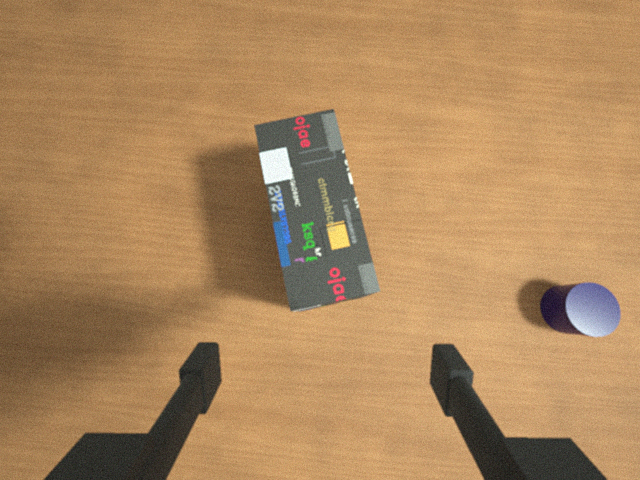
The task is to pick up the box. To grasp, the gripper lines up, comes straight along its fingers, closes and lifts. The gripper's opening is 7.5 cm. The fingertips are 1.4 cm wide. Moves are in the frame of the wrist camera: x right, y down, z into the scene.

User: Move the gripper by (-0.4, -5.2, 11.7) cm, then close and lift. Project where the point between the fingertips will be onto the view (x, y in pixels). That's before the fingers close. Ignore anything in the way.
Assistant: (316, 229)

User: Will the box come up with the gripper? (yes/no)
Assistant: yes

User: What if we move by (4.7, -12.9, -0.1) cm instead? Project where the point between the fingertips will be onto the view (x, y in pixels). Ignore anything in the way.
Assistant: (458, 1)

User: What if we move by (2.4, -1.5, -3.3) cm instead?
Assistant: (421, 352)

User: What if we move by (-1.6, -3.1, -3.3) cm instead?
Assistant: (264, 292)

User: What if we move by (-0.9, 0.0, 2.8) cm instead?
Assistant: (303, 339)

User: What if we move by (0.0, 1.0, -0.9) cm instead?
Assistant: (325, 402)

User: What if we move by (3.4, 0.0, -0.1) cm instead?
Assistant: (419, 364)

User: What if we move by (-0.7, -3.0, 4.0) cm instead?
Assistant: (309, 270)
